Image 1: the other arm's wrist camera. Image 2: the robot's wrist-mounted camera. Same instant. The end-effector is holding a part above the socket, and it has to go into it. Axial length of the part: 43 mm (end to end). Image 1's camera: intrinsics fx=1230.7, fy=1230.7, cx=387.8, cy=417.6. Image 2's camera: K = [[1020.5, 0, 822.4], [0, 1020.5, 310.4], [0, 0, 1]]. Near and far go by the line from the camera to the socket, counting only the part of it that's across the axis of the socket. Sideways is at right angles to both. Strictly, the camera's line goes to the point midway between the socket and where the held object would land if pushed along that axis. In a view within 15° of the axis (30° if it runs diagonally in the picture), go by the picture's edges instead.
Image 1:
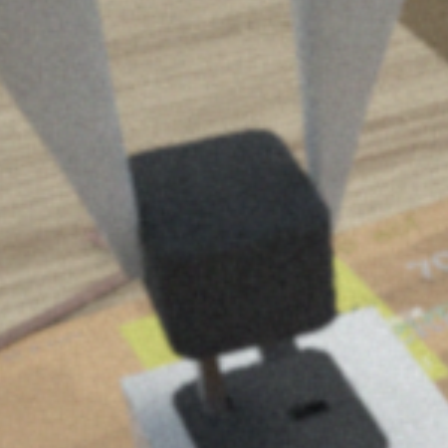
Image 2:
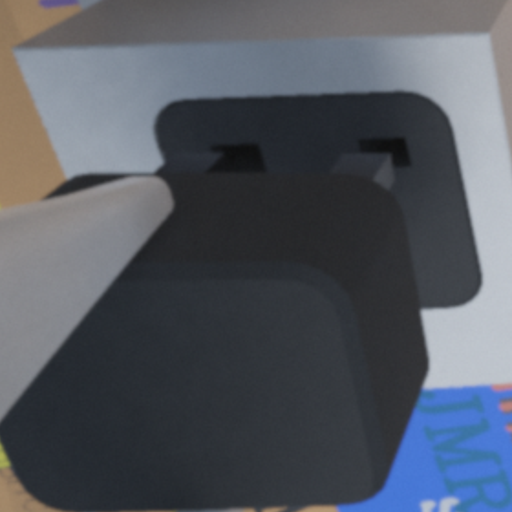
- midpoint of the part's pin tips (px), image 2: x=302, y=225
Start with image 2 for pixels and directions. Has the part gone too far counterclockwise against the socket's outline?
No
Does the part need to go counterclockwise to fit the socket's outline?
Yes
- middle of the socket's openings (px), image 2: x=327, y=211
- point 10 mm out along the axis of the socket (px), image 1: x=273, y=384
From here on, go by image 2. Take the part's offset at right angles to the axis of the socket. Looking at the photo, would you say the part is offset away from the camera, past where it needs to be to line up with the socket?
No
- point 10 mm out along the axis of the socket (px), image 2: x=308, y=239
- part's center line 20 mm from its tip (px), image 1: x=233, y=286
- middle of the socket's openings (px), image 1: x=277, y=420
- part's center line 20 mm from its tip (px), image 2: x=252, y=295
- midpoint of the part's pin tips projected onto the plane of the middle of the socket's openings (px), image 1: x=252, y=420
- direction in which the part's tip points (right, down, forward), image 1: [0.03, 0.75, 0.66]
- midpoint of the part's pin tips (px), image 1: x=244, y=364
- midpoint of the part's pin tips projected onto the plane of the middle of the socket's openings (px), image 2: x=334, y=180
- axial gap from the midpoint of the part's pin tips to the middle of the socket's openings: 15.8 mm
